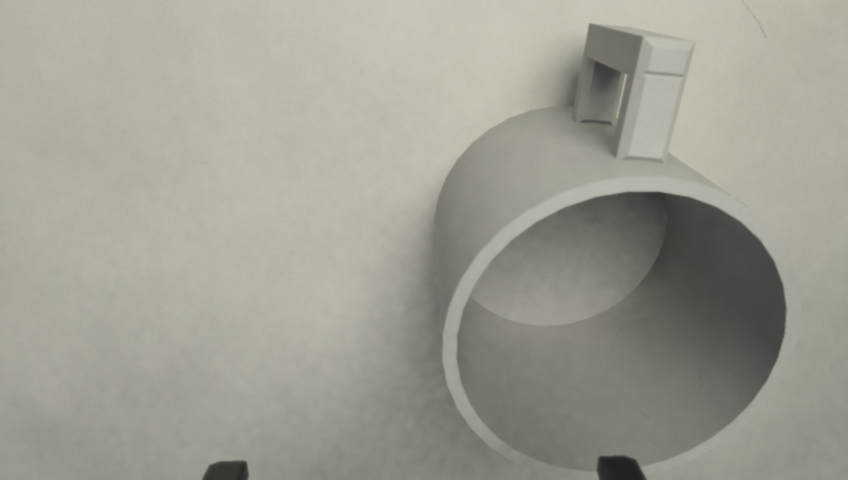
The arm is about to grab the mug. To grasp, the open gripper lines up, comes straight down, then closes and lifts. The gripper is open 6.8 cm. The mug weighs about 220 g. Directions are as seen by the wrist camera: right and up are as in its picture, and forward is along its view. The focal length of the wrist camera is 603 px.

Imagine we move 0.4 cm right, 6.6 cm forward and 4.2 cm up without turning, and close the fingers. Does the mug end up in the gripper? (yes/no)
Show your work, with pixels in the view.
Open fingertips: (323, 248) and (547, 246)
Their height above the table: 3.8 cm
Way in: clear.
The fingers overlap it by 4.1 cm from their tips.
Width at the pads: 0.4 cm
Once gripped, the pads press on it head-on.
Weight: about 220 g
Center of mass: (577, 247), 4.2 cm horizontally from the middle of where it's gripped
The pads can hold that.
Answer: yes

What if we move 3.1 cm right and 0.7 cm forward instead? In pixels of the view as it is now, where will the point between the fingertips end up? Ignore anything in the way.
(571, 452)

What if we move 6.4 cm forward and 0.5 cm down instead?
(423, 402)

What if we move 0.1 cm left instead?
(415, 466)

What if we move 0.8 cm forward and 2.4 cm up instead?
(423, 339)

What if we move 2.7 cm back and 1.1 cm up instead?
(422, 461)

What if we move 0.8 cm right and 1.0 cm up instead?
(462, 415)
